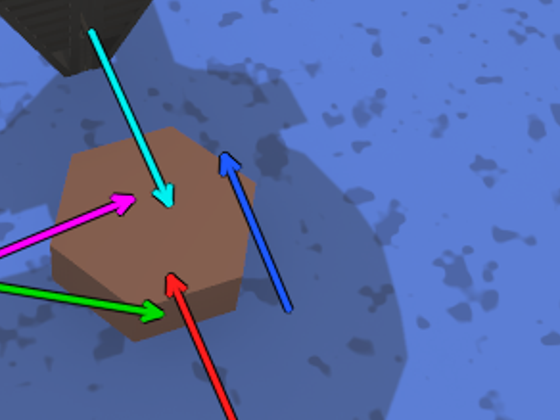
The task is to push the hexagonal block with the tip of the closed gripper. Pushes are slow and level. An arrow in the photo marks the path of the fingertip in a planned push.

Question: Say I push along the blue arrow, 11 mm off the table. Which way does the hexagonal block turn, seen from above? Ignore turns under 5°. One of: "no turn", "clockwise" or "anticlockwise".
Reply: anticlockwise
